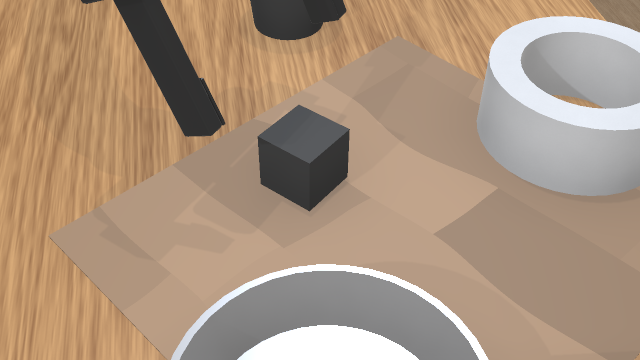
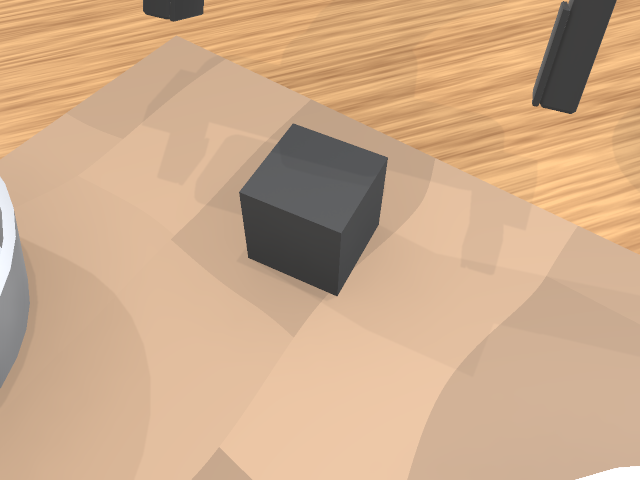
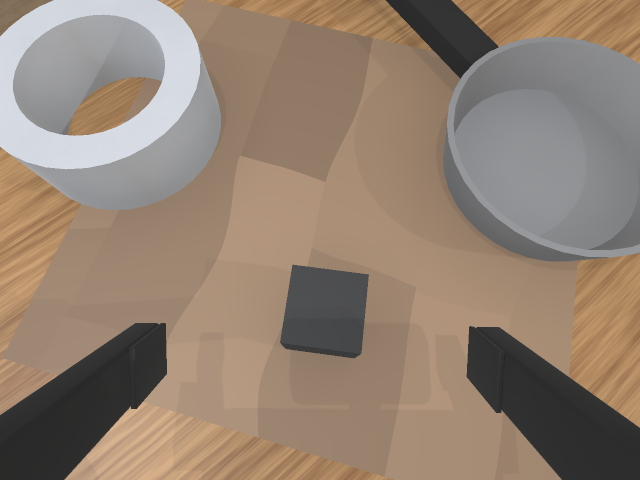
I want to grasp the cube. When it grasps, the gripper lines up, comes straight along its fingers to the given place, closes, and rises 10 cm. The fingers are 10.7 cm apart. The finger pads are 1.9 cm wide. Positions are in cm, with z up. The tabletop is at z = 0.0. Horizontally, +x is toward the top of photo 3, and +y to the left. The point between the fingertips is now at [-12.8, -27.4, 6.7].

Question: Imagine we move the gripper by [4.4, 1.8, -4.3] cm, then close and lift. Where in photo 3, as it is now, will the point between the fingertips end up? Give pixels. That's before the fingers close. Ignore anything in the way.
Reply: [280, 264]

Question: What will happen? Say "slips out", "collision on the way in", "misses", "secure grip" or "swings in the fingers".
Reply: secure grip

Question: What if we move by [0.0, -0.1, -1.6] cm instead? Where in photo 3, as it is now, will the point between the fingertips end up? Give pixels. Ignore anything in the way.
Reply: [320, 353]

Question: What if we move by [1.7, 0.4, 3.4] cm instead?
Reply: [302, 279]

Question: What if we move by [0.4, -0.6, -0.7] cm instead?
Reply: [332, 340]

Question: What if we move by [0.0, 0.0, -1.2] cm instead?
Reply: [317, 352]

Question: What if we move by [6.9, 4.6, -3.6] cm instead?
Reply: [223, 211]

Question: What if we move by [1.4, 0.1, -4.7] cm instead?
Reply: [315, 327]

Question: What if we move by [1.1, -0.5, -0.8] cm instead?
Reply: [330, 322]
